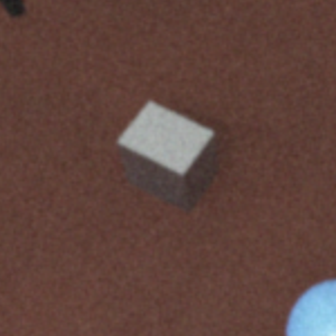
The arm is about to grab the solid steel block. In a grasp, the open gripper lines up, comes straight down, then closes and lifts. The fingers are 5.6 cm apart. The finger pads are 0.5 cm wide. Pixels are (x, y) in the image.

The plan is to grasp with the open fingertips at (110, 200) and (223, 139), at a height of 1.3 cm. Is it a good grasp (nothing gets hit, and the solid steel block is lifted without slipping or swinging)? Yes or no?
Yes
